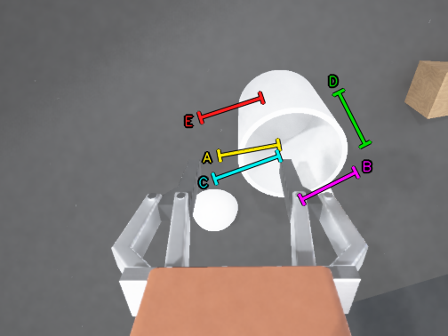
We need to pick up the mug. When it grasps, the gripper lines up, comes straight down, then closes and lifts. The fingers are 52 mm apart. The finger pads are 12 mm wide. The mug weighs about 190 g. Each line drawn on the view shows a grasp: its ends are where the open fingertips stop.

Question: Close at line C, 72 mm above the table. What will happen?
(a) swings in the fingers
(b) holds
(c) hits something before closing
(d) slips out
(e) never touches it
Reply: b
